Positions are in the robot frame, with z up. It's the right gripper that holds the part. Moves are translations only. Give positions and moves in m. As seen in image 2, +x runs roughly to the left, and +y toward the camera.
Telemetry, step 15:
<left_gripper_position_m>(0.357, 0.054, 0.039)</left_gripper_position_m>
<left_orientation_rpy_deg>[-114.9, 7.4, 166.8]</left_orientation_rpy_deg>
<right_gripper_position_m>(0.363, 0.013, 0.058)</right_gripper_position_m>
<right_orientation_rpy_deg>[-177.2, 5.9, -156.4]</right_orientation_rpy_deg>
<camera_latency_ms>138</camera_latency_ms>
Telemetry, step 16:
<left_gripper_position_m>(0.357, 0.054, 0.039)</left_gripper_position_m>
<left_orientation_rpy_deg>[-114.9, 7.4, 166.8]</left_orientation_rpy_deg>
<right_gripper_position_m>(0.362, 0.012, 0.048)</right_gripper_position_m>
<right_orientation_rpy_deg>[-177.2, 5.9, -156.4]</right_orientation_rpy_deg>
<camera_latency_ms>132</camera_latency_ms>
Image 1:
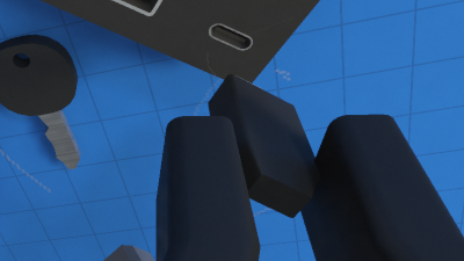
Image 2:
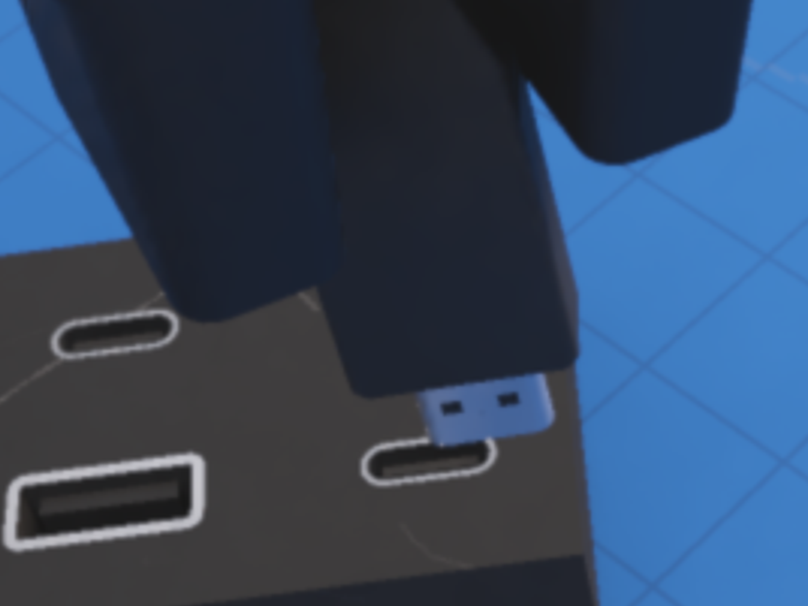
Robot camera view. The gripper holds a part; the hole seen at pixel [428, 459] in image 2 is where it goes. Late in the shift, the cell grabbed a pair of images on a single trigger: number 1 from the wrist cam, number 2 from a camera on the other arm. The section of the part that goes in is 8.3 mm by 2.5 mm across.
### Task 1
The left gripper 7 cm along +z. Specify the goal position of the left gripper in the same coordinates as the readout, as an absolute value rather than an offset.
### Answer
(0.357, 0.054, 0.109)
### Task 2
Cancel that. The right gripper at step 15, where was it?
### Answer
(0.363, 0.013, 0.058)
